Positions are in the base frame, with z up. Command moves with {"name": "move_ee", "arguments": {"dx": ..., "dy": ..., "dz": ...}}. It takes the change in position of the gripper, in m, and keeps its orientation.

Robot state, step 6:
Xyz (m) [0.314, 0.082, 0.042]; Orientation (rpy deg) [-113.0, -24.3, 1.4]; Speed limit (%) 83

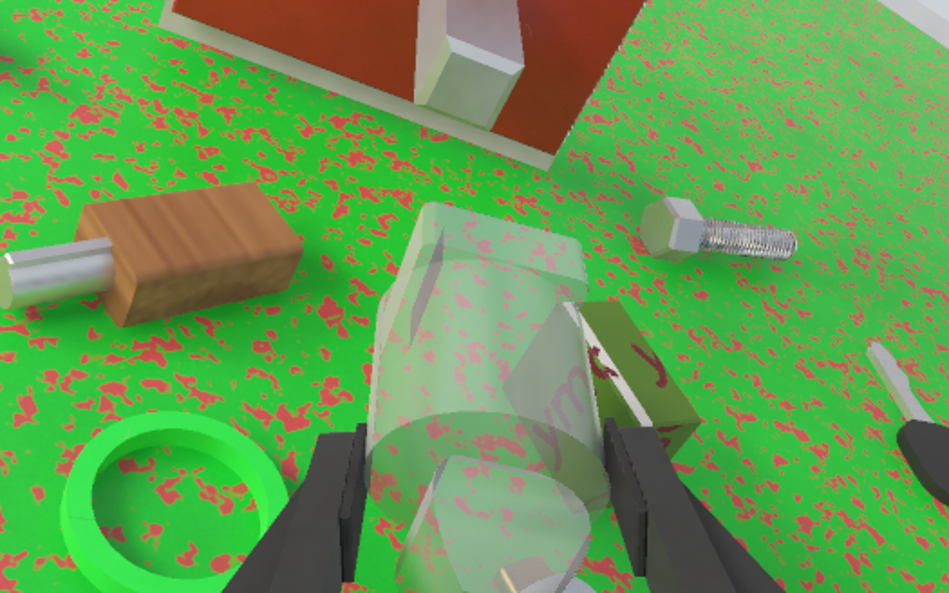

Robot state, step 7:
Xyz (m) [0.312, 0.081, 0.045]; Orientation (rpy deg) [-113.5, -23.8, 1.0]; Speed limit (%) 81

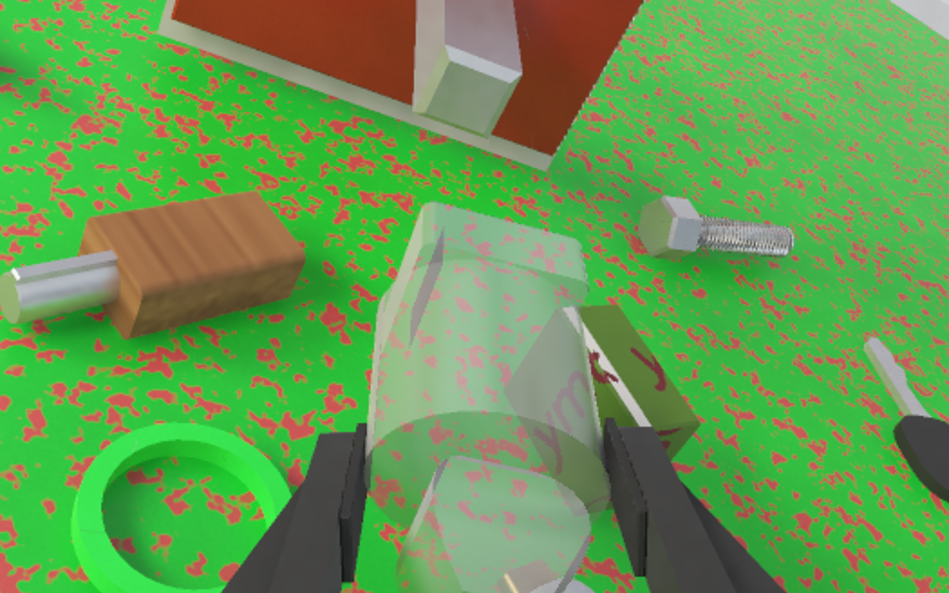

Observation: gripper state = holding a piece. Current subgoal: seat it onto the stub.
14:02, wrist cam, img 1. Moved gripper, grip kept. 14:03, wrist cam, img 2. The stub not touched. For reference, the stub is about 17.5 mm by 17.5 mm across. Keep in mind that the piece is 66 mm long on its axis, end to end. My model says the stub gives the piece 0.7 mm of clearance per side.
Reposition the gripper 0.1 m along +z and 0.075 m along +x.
{"name": "move_ee", "arguments": {"dx": 0.075, "dy": 0.000, "dz": 0.100}}
